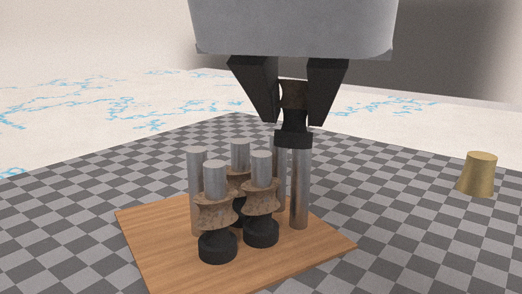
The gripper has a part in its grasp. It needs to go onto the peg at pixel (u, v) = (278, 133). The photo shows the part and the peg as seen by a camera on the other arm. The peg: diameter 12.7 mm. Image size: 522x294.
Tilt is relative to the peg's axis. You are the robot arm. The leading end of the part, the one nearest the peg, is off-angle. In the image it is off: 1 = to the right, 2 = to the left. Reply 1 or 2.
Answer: 2
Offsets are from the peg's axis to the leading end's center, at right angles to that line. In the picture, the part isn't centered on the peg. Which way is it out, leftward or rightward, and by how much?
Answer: Rightward, 9.1 mm
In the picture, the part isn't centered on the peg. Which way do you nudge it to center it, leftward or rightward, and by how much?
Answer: Leftward, 9.1 mm
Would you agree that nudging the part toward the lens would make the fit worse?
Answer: Yes
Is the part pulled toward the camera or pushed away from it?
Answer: pulled
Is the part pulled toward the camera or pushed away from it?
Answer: pulled
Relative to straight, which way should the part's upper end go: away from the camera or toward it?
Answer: Its upper end should go toward the camera.
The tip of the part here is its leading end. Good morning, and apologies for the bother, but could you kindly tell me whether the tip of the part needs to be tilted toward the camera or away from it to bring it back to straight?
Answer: Away
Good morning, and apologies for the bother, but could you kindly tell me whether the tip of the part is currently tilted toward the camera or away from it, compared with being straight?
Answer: Toward
